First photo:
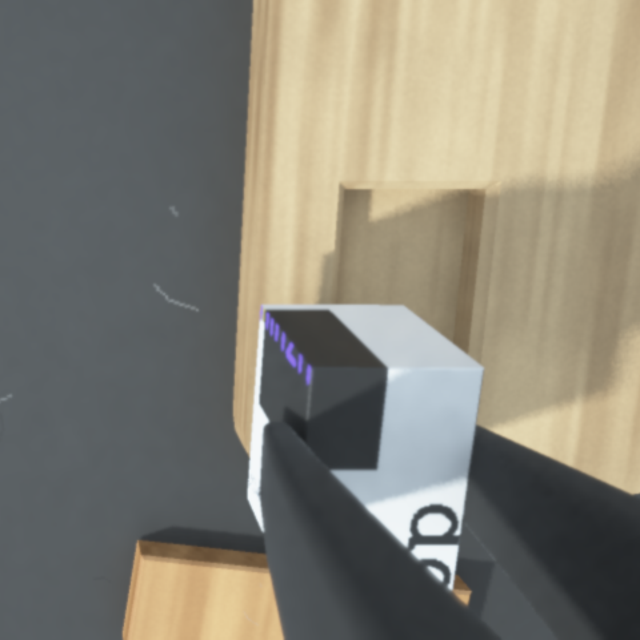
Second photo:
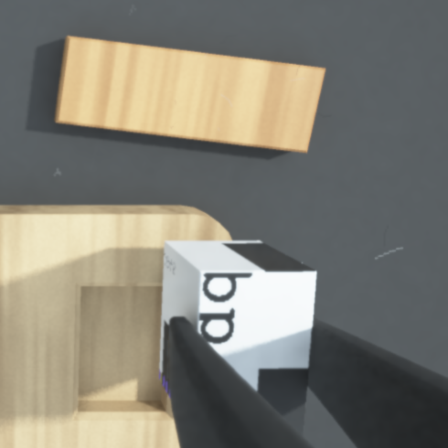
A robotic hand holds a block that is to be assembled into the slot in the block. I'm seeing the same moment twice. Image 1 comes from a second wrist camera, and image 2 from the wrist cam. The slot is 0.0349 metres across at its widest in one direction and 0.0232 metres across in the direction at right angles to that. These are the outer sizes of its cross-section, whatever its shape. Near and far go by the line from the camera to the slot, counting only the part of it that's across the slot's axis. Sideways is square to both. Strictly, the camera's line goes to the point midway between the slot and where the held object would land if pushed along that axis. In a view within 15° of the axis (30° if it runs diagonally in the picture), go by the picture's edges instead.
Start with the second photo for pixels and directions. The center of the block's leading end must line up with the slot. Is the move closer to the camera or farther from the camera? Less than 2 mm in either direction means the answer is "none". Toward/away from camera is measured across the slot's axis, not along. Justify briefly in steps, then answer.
The second photo: leading end at x=208, y=310, slot at x=125, y=353
The first photo: leading end at x=322, y=403, slot at x=409, y=293
Let g be the gap along the axis, d the offset away from the second photo's camera, and s the offset to the right in the second photo
s ≈ 22.4 mm
In the second photo it looks -2.3 mm out along the axis: 0.49 g + 0.86 d - 0.13 s = -2.3
In the first photo it looks -1.4 mm out along the axis: 0.47 g - 0.77 d - 0.42 s = -1.4
Solving: g = 9.4 mm, d = -4.7 mm
Answer: farther
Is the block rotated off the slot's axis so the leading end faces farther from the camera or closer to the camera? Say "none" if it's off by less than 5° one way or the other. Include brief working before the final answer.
Leading end at x=208, y=310
20 mm back along its center line: x=243, y=345
If it were straight, that would be at x=241, y=350
The difference has a component of 3.8 px closer to the camera
At about 4.59 px/mm, that's 3.8 / 4.59 = 0.8 mm
Its rear end leans asin(0.8 / 20) = 2° that way, so its leading end points farther from the camera
Answer: none
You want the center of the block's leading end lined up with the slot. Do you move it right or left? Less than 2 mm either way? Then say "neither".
left
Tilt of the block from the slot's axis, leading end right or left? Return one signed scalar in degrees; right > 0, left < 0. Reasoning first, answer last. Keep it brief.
Leading end at x=208, y=310
20 mm back along its center line: x=243, y=345
If it were straight, that would be at x=241, y=350
The difference has a component of 3.6 px right
At about 5.12 px/mm, that's 3.6 / 5.12 = 0.7 mm
Its rear end leans asin(0.7 / 20) = 2° that way, so its leading end points left
Answer: -2
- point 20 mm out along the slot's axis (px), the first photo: x=471, y=330
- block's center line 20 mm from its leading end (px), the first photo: x=370, y=468
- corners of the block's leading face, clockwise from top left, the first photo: x=261, y=304, x=402, y=304, x=380, y=497, x=247, y=496
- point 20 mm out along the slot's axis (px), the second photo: x=143, y=396
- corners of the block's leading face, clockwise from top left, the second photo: x=164, y=240, x=259, y=240, x=250, y=378, x=158, y=378
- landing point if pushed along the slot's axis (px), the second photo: x=195, y=295
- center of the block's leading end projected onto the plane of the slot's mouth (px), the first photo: x=303, y=382
